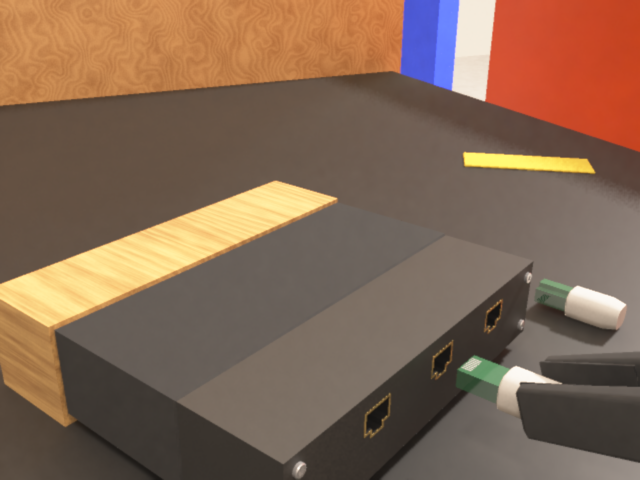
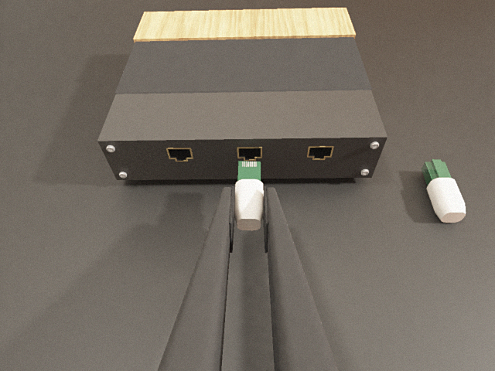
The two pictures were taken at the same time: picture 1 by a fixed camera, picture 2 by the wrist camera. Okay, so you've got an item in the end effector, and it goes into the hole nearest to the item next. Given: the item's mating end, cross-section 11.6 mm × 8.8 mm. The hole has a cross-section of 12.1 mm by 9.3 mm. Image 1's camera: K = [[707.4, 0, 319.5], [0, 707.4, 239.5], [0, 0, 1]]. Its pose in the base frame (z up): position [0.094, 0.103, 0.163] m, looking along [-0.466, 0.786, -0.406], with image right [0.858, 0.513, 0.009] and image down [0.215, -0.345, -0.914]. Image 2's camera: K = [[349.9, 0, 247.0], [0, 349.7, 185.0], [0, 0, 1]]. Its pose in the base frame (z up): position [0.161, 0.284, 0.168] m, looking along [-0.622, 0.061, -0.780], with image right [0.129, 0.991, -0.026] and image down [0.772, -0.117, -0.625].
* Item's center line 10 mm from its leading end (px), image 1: [492, 381]
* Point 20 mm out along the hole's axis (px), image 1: [496, 381]
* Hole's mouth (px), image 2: [249, 152]
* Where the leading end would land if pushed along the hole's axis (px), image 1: [441, 361]
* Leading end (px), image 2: [249, 165]
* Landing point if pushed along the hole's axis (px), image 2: [249, 153]
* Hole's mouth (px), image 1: [442, 359]
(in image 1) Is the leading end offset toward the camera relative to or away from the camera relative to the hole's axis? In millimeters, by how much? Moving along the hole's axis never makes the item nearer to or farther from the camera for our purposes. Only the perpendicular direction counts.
Away, 0.4 mm
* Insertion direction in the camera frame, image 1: [-0.78, -0.26, 0.57]
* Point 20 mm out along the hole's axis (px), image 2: [249, 180]
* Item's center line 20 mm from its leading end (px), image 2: [249, 194]
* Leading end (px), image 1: [464, 370]
